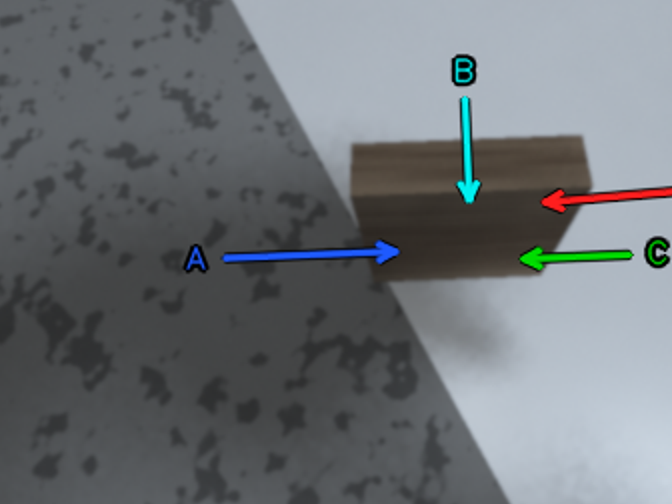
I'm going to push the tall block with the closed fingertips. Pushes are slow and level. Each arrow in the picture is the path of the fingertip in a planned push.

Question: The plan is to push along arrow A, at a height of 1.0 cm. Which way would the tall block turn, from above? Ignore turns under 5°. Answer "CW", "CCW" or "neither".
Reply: neither
